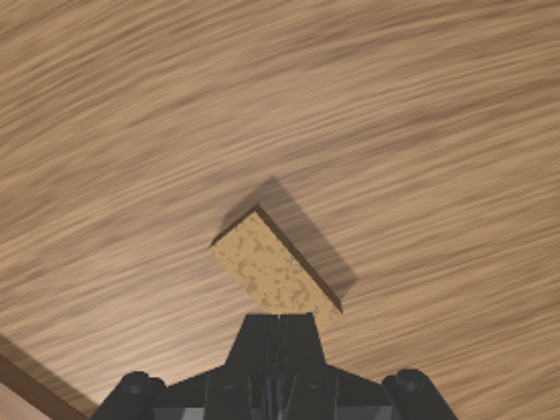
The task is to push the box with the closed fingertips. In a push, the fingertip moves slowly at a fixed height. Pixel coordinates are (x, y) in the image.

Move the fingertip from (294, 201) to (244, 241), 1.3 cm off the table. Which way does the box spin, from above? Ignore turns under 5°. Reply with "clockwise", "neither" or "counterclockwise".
counterclockwise

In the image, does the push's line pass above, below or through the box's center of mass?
Above it

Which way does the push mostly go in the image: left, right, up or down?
left
